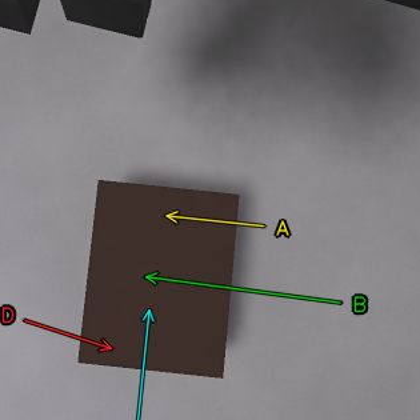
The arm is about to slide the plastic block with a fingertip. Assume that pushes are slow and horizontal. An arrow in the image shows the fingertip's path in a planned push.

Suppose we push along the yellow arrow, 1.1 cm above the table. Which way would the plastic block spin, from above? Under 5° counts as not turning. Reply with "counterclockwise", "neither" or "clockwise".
counterclockwise
